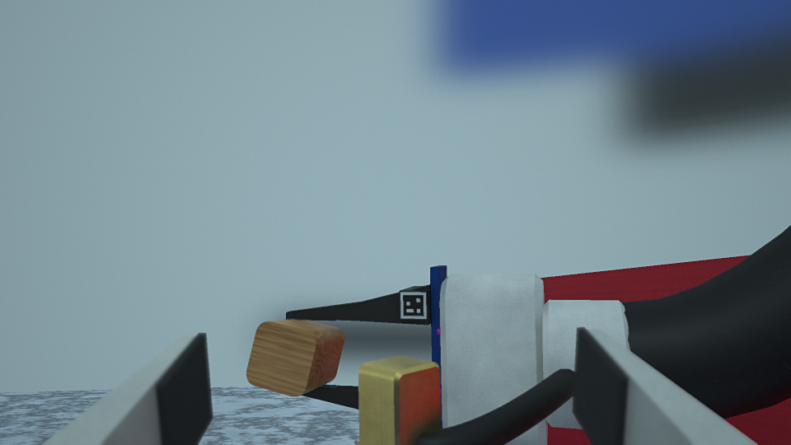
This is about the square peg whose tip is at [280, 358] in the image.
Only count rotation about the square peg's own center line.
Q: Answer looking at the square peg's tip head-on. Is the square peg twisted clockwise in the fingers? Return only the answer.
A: yes
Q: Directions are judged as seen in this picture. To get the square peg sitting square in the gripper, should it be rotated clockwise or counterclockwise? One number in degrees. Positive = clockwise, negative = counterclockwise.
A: -13
